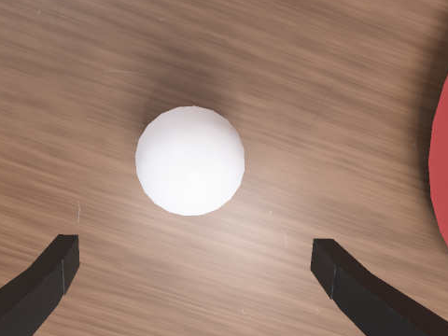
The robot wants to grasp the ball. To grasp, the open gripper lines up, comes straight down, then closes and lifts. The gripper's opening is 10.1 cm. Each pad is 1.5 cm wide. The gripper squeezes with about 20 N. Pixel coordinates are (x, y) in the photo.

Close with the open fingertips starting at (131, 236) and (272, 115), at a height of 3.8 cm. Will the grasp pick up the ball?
Yes.
